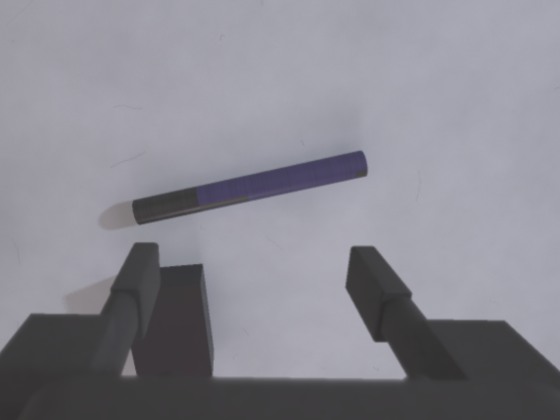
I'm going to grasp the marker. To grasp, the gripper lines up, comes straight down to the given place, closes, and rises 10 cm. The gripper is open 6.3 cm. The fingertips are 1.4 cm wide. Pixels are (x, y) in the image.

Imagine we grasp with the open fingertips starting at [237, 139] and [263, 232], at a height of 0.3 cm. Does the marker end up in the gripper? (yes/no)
yes
